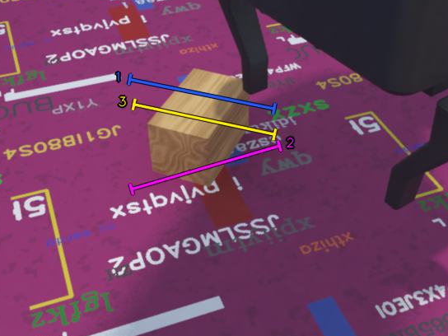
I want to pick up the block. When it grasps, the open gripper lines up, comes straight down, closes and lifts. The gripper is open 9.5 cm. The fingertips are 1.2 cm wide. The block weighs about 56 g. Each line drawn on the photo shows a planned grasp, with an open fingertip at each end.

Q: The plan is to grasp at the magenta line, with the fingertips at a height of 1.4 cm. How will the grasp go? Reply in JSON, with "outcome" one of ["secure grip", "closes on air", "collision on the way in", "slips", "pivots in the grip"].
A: {"outcome": "slips"}
